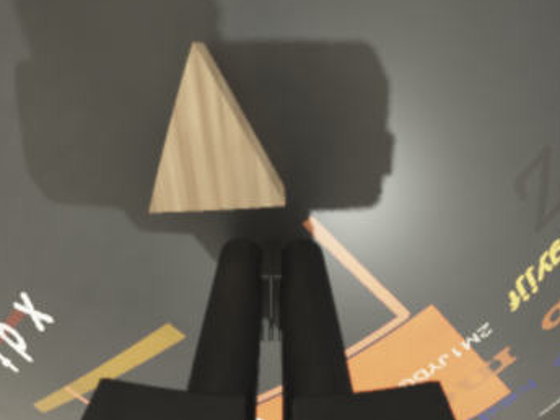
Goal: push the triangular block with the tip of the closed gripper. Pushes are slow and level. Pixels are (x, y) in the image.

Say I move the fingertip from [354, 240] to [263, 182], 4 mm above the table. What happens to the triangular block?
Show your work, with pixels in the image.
In the image, it goes mostly left.
The center of mass is at [211, 150].
The push's line passes through the center of mass.
Pushing left, through the center of mass, slides it with almost no turn.
Answer: It slides along with almost no turn.
